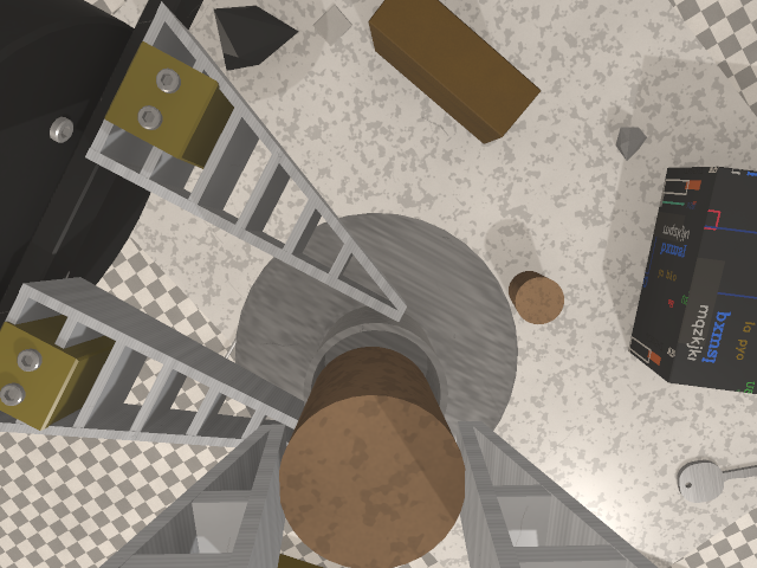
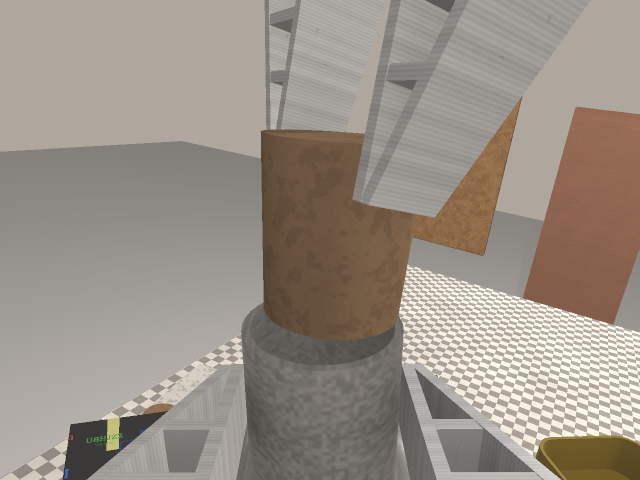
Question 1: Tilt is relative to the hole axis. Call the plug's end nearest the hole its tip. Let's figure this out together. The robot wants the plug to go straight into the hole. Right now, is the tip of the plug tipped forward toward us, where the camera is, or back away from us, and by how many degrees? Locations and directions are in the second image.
Forward toward us, 3.4 degrees.
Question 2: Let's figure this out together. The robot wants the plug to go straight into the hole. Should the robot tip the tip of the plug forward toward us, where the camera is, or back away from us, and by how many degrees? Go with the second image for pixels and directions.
Back away from us, 3.4 degrees.
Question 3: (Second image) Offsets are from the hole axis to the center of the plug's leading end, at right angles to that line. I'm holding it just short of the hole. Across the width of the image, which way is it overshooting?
To the right.
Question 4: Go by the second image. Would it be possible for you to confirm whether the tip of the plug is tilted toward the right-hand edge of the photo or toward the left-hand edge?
It is tilted toward the left-hand edge.
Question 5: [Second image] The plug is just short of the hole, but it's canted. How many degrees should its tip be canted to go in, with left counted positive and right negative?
-4.1°
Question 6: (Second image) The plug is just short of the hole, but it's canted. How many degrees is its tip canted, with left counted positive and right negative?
+4.1°
